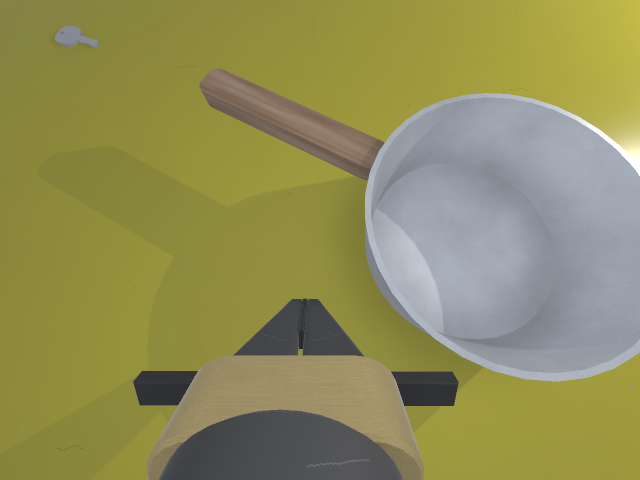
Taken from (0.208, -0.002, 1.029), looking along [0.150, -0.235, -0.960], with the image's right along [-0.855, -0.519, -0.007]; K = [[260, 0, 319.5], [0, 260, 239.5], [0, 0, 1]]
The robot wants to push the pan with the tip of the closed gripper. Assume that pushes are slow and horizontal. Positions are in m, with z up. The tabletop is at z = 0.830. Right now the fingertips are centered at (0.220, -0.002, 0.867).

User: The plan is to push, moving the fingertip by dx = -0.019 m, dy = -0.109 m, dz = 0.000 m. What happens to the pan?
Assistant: It slides, and turns clockwise by about 20° (seen from above).
